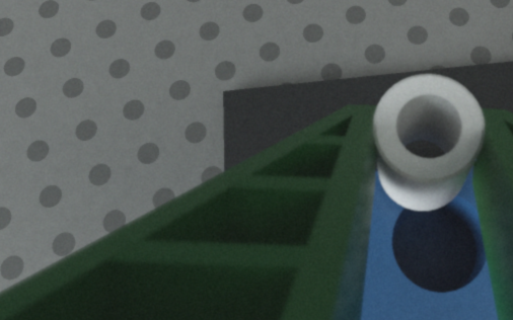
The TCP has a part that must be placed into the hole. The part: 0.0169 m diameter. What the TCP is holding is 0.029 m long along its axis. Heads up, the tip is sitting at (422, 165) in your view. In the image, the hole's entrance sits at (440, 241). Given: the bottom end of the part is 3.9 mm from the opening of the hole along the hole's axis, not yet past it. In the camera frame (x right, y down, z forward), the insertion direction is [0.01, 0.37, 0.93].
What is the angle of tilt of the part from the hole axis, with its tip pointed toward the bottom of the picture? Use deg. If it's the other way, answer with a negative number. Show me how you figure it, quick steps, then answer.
Tip at (422, 165)
20 mm back along its center line: (426, 140)
If it were straight, that would be at (426, 140)
The difference has a component of 0.0 px toward the bottom of the picture
At about 6.0 px/mm, that's 0.0 / 6.0 = 0.0 mm
Its tail end leans asin(0.0 / 20) = 0° that way
Answer: 0
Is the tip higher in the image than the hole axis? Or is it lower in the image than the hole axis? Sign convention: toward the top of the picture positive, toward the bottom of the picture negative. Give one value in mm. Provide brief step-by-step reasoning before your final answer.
Tip at (422, 165), hole at (440, 241)
Gap along the axis ≈ 3.9 mm
Pushed straight in, it lands at (421, 169)
Its miss has a component of 71.4 px toward the top of the picture
Scale that way ≈ 5.28 px/mm
Offset = 71.4 / 5.28 = 13.5 mm
Answer: 13.5
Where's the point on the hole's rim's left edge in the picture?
(391, 241)
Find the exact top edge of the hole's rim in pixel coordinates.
(439, 192)
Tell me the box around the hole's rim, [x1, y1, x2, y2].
[391, 192, 488, 292]
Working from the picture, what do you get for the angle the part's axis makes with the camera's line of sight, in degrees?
12°
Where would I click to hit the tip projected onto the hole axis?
(441, 238)
